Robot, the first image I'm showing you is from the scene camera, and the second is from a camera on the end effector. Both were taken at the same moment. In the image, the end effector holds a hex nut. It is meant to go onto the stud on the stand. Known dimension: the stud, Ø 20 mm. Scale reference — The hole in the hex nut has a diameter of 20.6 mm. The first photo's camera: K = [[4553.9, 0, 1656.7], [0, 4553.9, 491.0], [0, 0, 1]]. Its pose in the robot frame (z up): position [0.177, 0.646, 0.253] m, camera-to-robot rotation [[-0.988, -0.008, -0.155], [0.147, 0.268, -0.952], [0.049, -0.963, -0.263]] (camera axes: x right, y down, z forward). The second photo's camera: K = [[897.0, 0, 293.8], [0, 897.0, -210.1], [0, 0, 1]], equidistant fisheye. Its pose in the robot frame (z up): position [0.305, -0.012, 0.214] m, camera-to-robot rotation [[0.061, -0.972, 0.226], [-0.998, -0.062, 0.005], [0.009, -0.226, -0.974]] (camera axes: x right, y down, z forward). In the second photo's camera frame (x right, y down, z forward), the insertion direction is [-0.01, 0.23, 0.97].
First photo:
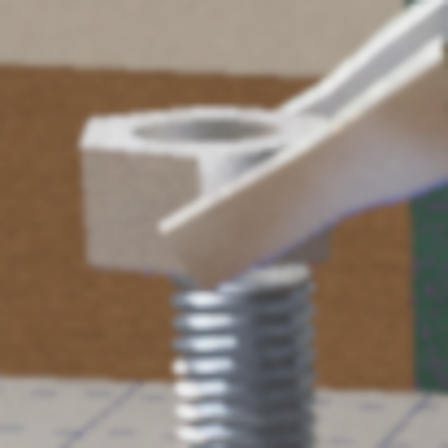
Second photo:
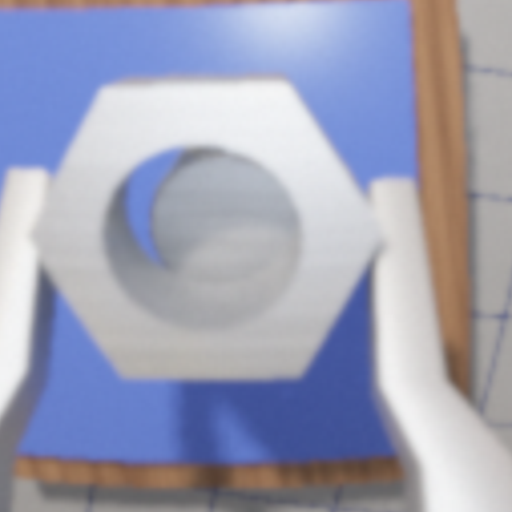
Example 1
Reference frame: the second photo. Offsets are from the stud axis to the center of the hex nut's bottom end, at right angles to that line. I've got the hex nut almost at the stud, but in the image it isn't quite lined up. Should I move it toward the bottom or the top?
bottom
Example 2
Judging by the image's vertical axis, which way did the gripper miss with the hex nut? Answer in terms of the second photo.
Up
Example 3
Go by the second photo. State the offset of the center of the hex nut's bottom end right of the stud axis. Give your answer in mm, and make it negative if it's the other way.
-1.1
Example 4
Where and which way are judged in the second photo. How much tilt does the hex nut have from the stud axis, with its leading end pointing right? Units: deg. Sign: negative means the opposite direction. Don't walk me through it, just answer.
-1
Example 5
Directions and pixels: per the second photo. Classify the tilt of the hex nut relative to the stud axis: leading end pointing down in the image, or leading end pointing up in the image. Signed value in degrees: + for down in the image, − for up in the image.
1
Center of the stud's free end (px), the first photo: (242, 272)
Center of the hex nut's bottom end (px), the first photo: (212, 249)
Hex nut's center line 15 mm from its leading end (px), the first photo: (207, 145)
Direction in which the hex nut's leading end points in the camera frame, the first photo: [-0.03, 0.97, 0.26]
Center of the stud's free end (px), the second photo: (224, 227)
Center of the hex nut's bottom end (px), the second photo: (212, 204)
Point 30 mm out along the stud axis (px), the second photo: (203, 306)
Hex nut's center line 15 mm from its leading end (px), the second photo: (203, 234)
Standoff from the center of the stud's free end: 3.5 mm
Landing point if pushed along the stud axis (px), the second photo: (215, 197)
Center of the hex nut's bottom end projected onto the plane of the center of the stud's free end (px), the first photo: (213, 273)
